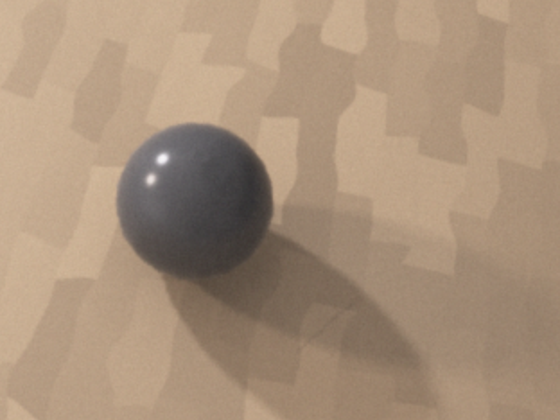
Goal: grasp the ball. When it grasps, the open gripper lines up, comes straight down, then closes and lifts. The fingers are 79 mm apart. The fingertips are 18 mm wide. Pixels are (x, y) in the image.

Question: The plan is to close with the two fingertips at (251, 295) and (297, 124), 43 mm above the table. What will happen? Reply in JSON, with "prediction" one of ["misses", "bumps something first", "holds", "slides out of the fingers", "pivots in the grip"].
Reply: {"prediction": "slides out of the fingers"}
